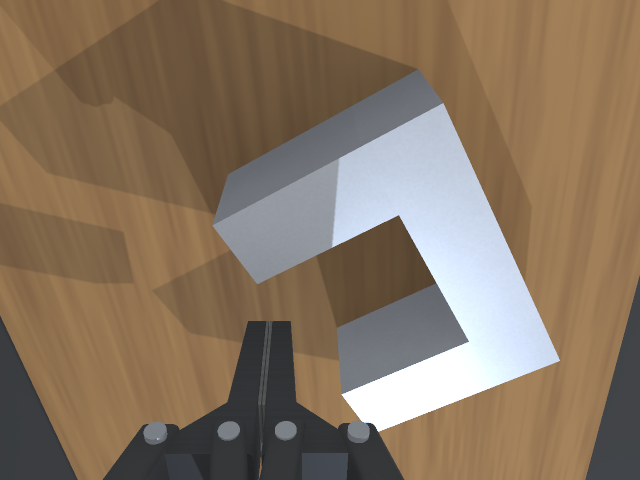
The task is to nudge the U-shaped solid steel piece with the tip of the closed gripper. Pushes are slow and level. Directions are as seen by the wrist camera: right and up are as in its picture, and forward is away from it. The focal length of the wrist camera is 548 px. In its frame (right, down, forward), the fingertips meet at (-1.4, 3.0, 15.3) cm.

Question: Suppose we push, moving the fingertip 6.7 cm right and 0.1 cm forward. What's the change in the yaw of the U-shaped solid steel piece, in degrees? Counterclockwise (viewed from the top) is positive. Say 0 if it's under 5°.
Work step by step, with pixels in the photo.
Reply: The push goes from (270, 346) to (507, 344).
In the photo, it goes mostly right.
The center of mass is at (410, 258). Projected to the push's height, it's at (417, 279).
The push's line passes below the center of mass.
Pushing right, below the center of mass, turns it counterclockwise.
Answer: 38

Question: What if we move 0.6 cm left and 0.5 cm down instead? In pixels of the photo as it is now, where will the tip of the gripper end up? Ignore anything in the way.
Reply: (250, 363)

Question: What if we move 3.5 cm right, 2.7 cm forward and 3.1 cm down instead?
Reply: (384, 425)
